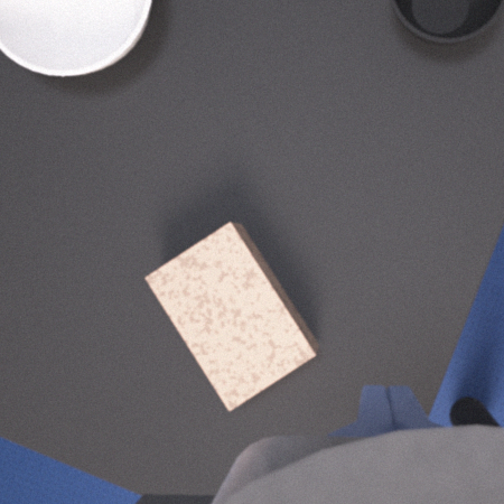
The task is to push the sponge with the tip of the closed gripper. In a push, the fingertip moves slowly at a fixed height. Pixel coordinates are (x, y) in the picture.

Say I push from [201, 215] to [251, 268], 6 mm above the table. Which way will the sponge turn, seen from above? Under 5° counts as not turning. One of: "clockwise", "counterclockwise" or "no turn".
clockwise
